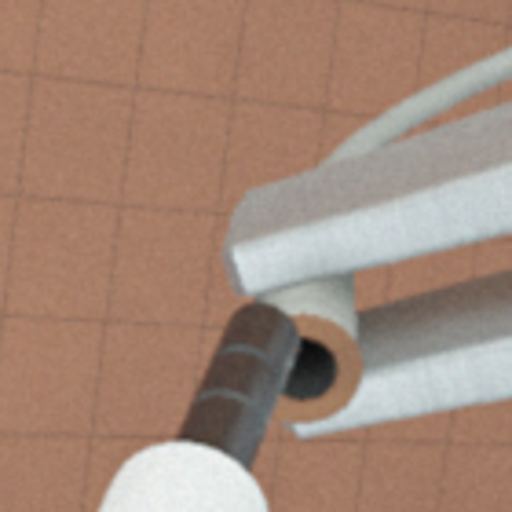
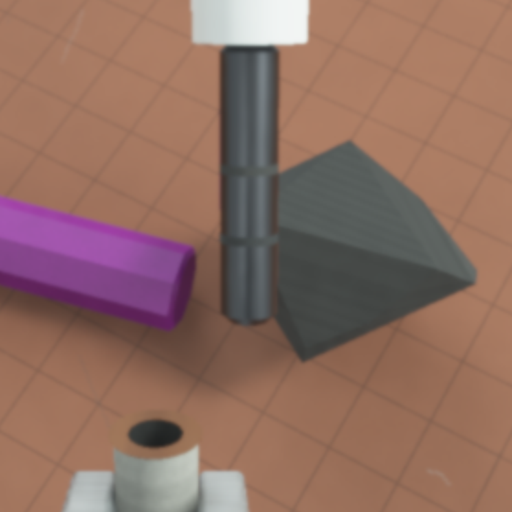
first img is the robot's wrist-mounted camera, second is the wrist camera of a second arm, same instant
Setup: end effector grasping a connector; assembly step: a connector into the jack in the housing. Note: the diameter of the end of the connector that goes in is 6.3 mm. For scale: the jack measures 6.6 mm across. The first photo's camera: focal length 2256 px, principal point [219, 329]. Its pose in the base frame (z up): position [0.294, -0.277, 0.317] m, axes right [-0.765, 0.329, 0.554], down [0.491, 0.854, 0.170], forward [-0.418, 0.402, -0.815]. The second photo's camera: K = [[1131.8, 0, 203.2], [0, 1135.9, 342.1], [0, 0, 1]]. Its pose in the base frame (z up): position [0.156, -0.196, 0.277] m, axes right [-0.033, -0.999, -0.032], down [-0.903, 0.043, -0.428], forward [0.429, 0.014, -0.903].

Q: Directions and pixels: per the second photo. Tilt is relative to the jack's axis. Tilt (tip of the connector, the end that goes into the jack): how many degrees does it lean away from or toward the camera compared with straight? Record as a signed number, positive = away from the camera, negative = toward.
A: -10°
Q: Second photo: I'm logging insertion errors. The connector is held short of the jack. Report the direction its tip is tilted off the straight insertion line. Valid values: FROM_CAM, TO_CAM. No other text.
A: TO_CAM
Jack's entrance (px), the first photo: [302, 369]
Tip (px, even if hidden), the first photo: [264, 330]
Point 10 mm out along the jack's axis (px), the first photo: [301, 416]
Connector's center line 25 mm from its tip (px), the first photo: [202, 480]
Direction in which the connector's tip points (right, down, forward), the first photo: [0.20, -0.45, 0.87]
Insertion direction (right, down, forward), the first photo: [0.05, -0.40, 0.92]
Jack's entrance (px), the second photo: [155, 433]
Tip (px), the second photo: [248, 320]
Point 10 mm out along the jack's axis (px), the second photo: [153, 358]
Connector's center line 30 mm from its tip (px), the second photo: [249, 41]
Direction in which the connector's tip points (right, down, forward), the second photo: [0.01, 0.96, 0.29]
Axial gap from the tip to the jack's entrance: 14.9 mm
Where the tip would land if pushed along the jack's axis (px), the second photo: [246, 434]
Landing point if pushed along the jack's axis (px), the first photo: [268, 265]
